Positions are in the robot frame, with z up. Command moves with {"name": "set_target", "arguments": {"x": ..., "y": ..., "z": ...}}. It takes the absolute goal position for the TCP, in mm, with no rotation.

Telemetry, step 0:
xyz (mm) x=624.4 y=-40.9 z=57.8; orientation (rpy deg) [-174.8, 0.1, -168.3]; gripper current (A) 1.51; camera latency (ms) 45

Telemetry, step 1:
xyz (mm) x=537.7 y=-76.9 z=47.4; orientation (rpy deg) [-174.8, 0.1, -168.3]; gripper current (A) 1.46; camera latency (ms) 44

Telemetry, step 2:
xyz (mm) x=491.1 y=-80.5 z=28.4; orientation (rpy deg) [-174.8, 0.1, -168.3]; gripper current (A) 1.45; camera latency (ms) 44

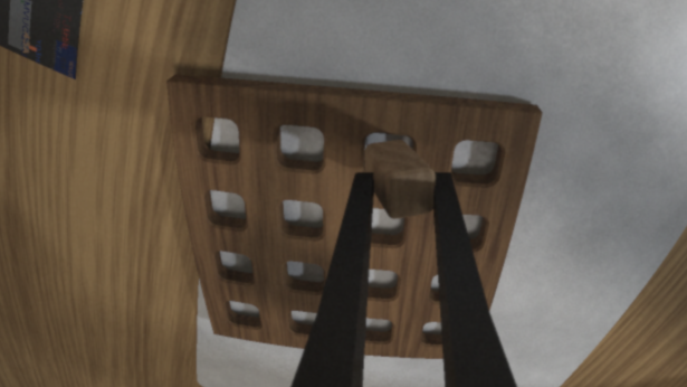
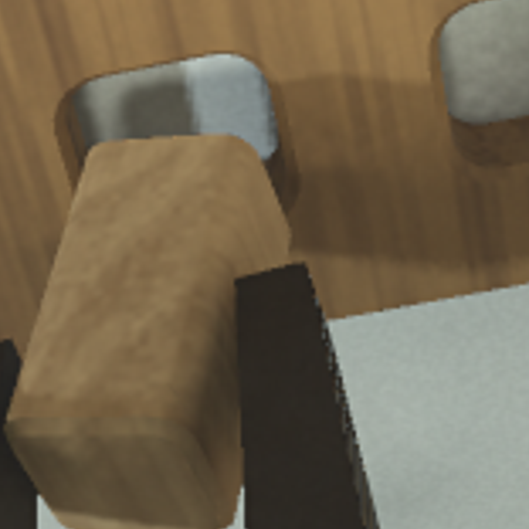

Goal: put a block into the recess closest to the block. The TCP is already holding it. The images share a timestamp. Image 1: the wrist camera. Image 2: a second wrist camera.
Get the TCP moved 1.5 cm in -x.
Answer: {"name": "set_target", "arguments": {"x": 476.1, "y": -80.5, "z": 28.4}}
